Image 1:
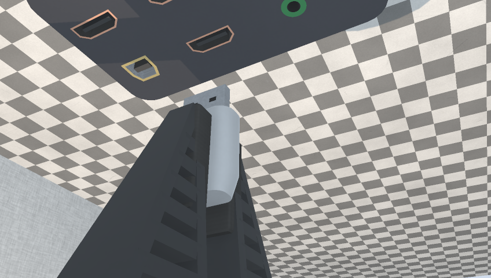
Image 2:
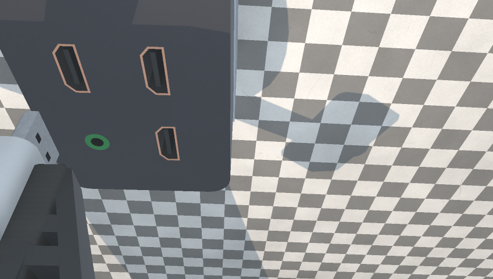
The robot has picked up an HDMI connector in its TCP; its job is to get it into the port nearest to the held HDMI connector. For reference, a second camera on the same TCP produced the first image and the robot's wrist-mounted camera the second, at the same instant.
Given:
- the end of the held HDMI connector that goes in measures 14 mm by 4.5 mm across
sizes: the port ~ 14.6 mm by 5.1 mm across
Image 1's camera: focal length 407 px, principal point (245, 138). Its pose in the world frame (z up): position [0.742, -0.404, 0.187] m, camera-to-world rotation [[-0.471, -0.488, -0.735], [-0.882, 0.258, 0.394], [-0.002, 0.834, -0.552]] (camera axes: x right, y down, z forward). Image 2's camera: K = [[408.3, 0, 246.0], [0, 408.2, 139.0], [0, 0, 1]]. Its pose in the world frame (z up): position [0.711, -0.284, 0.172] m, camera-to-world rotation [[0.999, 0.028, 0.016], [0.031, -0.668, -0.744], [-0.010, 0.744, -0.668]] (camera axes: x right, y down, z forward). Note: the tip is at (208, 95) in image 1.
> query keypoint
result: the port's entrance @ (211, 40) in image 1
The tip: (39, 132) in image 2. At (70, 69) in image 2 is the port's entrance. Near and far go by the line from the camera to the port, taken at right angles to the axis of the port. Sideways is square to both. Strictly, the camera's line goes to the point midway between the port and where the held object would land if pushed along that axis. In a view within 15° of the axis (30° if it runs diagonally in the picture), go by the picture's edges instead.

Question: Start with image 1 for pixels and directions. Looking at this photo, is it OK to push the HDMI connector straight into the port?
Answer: Yes. It's lined up and straight, so guide it straight in.
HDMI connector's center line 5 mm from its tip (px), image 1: (207, 108)
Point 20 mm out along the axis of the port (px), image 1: (208, 88)
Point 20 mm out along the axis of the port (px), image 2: (44, 125)
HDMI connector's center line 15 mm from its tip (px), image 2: (13, 188)
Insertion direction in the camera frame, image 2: [0.01, -0.74, 0.67]
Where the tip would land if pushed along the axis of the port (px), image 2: (69, 69)
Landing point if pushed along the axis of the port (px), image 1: (212, 41)
